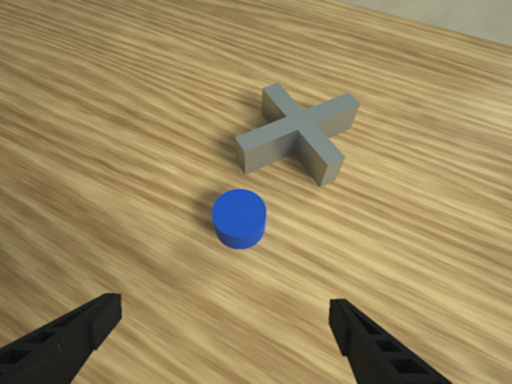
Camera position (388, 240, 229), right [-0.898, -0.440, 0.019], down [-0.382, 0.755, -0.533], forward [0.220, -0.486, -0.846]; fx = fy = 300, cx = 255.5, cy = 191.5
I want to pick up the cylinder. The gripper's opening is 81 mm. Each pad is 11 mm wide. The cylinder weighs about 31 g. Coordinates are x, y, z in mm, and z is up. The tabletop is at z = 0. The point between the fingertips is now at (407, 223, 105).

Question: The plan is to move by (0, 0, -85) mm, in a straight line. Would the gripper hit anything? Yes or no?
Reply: No

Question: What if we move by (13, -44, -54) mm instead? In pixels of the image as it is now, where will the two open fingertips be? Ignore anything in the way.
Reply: (182, 248) and (312, 251)
